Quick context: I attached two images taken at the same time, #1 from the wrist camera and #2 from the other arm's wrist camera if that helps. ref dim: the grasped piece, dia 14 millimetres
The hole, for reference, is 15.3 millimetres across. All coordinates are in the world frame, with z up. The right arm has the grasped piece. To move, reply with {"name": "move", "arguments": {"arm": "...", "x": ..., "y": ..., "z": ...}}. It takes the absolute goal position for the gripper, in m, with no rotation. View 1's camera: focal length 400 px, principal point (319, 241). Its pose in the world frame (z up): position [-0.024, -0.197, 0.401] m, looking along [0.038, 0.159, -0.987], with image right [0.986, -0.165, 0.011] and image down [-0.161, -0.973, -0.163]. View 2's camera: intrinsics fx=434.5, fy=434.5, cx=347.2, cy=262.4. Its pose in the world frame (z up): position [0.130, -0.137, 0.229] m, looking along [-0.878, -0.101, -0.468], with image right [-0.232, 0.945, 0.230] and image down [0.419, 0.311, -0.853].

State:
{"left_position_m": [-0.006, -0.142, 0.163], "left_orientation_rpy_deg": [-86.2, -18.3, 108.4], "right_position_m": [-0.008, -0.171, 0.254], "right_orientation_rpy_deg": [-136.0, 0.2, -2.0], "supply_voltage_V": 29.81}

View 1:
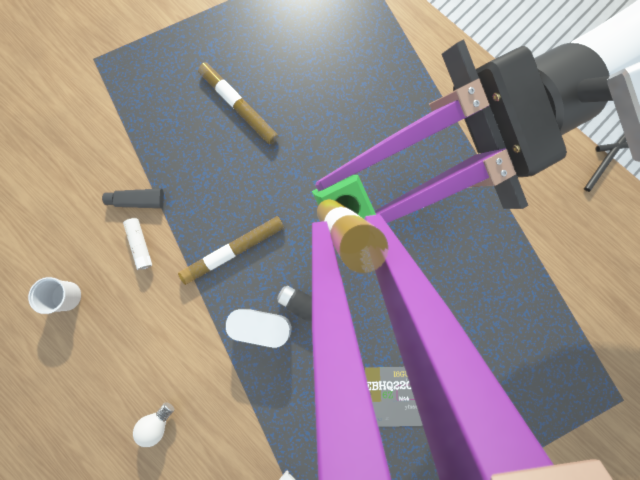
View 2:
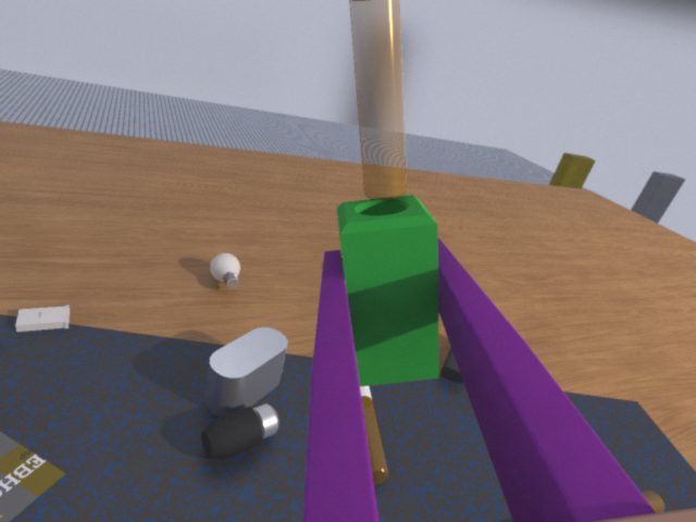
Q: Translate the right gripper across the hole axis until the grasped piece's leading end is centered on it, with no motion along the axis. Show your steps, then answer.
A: Now at [-0.008, -0.171, 0.254]
Move by [0.010, 0.000, 0.000]
x: -0.008 + 0.010 = 0.002
y: -0.171 + 0.000 = -0.171
z: 0.254 + 0.000 = 0.254
Answer: {"name": "move", "arguments": {"arm": "right", "x": 0.002, "y": -0.171, "z": 0.254}}

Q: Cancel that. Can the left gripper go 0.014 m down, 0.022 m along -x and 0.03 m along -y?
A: {"name": "move", "arguments": {"arm": "left", "x": -0.028, "y": -0.172, "z": 0.149}}
